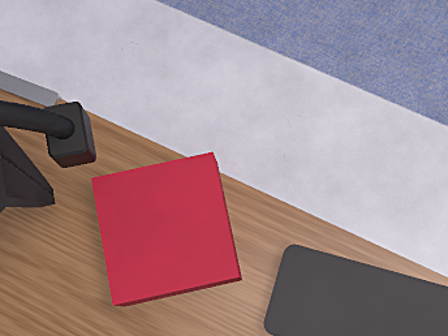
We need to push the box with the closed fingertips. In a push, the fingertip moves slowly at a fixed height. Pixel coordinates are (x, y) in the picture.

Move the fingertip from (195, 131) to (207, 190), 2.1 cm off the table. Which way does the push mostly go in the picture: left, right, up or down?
down

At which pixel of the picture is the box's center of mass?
(168, 230)

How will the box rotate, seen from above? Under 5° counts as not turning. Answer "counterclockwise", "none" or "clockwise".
clockwise
